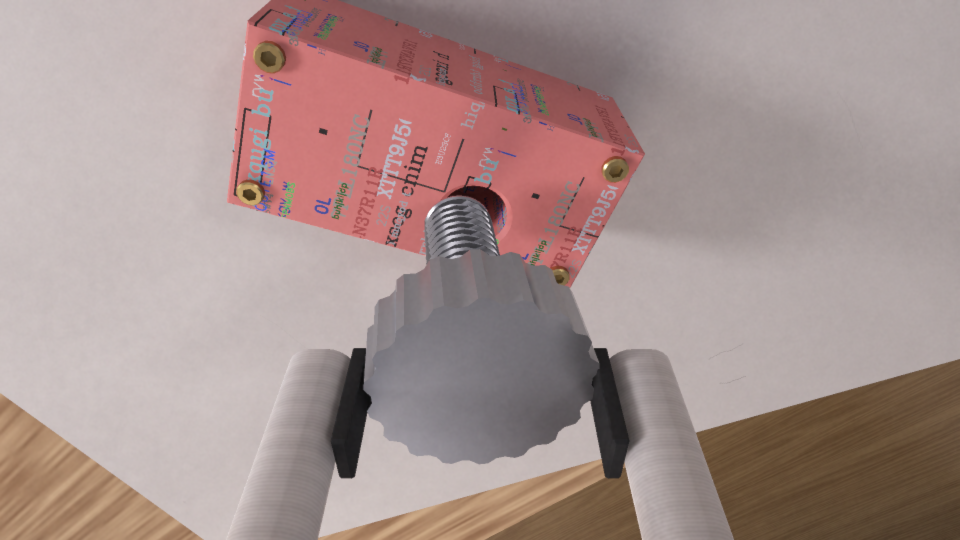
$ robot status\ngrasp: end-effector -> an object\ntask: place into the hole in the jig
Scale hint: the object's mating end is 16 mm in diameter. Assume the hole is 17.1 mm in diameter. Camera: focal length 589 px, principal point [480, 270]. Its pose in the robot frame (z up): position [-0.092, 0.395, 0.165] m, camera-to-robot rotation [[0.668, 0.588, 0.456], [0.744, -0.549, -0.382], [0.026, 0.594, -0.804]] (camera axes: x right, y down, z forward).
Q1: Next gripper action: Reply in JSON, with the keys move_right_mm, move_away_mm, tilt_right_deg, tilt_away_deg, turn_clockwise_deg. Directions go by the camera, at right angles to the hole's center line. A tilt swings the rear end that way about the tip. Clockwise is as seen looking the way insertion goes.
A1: {"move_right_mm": 3.9, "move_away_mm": 4.5, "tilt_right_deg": -5, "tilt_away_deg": 1, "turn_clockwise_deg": 0}
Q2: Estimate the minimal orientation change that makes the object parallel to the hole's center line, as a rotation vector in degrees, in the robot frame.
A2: [4, -3, 0]
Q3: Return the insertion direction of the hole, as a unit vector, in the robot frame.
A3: [0.00, 0.00, -1.00]
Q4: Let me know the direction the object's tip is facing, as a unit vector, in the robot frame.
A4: [-0.05, -0.07, -1.00]
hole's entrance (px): [473, 218]
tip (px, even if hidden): [457, 223]
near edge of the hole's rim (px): [473, 188]
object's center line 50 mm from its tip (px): [481, 379]
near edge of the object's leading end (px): [457, 196]
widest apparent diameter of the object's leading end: 62 px
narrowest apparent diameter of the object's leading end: 53 px
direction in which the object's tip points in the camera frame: [-0.11, -0.58, 0.81]
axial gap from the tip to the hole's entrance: 9.9 mm
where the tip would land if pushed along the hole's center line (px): [457, 202]
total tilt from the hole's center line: 5 degrees
